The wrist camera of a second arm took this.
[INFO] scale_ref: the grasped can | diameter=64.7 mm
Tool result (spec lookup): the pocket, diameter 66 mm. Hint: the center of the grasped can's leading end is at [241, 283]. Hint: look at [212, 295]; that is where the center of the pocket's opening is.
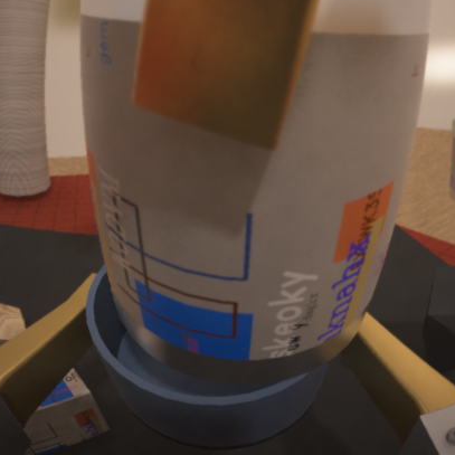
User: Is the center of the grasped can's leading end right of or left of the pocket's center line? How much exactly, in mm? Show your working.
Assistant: Leading end at [241, 283], pocket at [212, 295]
Gap along the axis ≈ 7.9 mm
Pushed straight in, it lands at [241, 302]
Its miss has a component of 28.4 px right
Scale that way ≈ 3.68 px/mm
Offset = 28.4 / 3.68 = 7.7 mm
Answer: Right, 7.7 mm

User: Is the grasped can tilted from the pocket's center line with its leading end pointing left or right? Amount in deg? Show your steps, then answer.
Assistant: Leading end at [241, 283]
30 mm back along its center line: [246, 189]
If it were straight, that would be at [242, 189]
The difference has a component of 3.9 px right
At about 4.58 px/mm, that's 3.9 / 4.58 = 0.9 mm
Its rear end leans asin(0.9 / 30) = 2° that way, so its leading end points left
Answer: Left, 2°

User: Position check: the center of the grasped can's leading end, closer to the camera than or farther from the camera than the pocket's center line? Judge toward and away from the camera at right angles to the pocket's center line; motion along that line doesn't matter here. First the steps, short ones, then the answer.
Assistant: Leading end at [241, 283], pocket at [212, 295]
Gap along the axis ≈ 7.9 mm
Pushed straight in, it lands at [241, 302]
Its miss has a component of 6.4 px closer to the camera
Scale that way ≈ 2.54 px/mm
Offset = 6.4 / 2.54 = 2.5 mm
Answer: Closer
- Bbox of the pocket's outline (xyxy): [93, 228, 332, 396]
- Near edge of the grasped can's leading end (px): [249, 381]
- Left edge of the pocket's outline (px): [97, 286]
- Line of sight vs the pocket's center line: 42°
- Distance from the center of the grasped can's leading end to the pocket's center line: 8.1 mm
